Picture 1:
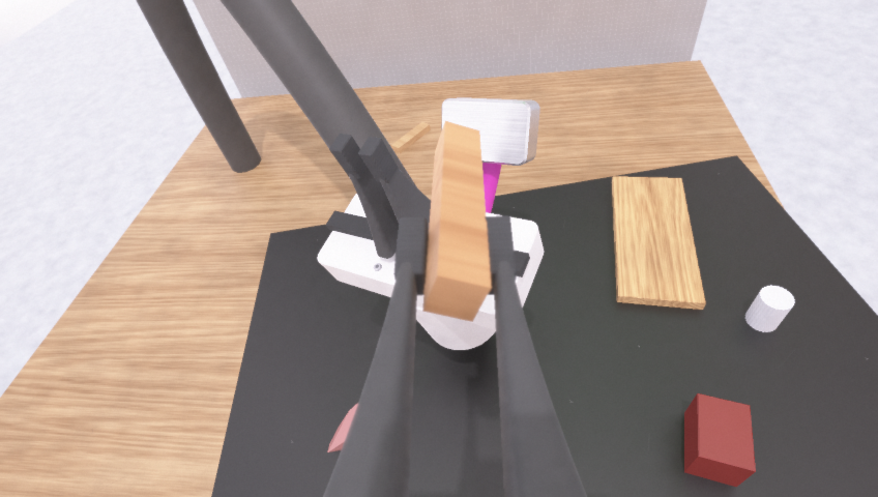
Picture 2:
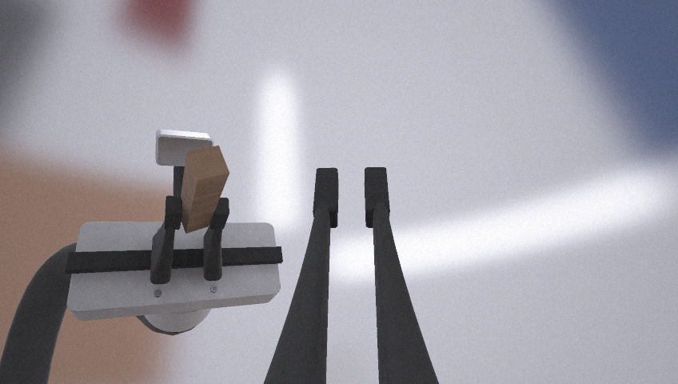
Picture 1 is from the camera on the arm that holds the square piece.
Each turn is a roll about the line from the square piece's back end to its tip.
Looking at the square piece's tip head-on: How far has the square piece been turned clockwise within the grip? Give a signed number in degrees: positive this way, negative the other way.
-19

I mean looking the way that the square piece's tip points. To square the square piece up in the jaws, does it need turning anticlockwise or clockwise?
anticlockwise

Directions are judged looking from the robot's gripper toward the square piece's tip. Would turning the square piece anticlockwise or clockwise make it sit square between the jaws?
anticlockwise
